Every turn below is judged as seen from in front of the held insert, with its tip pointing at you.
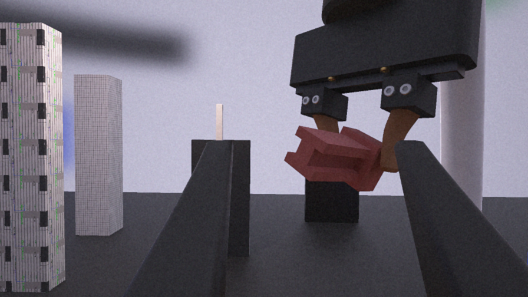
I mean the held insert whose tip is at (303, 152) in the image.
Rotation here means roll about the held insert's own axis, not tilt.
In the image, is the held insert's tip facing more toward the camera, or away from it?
Toward
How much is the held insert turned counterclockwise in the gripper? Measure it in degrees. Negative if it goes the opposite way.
-26
